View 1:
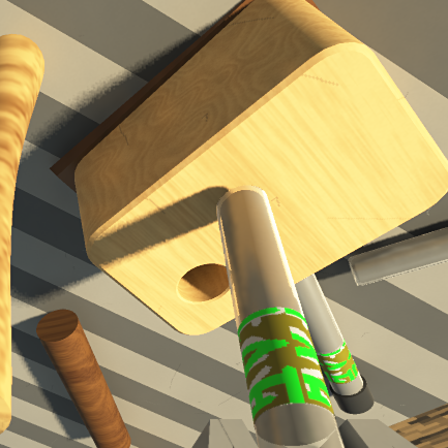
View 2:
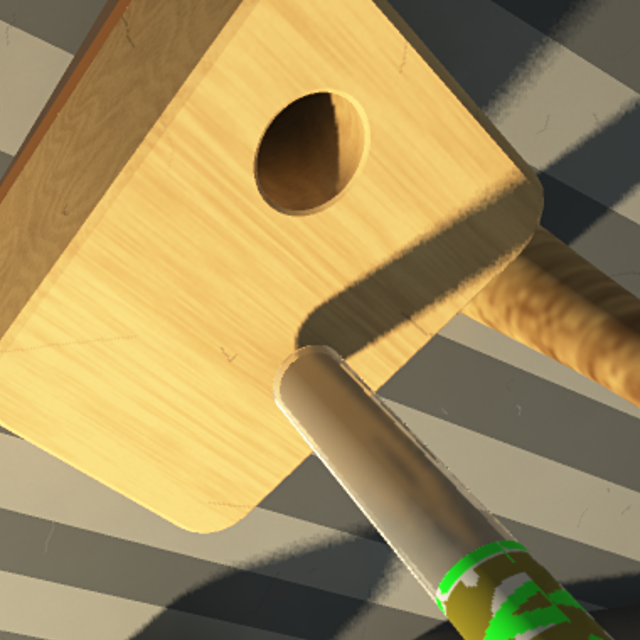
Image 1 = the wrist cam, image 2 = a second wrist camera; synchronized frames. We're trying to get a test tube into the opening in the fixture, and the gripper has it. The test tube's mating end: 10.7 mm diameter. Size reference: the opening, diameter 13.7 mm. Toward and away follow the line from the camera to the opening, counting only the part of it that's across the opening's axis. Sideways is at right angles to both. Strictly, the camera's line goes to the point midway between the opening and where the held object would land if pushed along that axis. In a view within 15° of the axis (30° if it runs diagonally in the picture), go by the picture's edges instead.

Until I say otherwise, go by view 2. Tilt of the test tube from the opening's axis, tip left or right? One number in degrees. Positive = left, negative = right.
7
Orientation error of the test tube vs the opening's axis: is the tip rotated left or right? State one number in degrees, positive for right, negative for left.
-7
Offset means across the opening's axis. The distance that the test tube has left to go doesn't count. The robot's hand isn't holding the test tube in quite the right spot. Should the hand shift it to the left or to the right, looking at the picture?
It should shift it to the right.
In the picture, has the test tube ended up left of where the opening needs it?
Yes
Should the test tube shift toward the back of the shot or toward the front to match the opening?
Toward the front
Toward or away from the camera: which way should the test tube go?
Toward the camera
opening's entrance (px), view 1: (204, 284)
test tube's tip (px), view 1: (241, 203)
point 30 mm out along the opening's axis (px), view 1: (234, 361)
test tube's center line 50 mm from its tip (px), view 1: (275, 348)
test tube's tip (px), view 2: (303, 376)
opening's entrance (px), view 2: (311, 155)
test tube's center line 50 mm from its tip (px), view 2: (508, 608)
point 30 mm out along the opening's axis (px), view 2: (399, 257)
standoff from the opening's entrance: 4.7 mm
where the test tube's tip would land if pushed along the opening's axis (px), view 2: (294, 359)
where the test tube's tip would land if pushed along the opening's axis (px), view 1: (235, 193)
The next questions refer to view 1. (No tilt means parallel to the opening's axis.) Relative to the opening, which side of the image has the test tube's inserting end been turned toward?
Right
